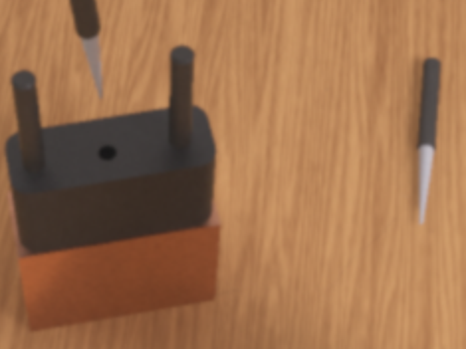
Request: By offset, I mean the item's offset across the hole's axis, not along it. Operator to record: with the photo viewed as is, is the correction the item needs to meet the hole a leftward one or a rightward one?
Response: Rightward

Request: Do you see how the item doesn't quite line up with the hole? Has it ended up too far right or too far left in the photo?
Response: It's ended up too far left.

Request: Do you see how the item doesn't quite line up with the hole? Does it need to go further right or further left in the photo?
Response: It needs to go further right.

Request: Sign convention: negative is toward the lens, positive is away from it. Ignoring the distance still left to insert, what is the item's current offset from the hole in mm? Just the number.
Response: 3.0

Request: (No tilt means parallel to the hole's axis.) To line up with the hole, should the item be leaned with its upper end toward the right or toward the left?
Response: Its upper end should be leaned toward the right.

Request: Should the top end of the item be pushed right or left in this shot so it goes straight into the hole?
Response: Right.

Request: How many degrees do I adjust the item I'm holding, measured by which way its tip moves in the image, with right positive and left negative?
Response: -4°

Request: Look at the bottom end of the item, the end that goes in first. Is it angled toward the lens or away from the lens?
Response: away

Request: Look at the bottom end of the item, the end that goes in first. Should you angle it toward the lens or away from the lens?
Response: toward
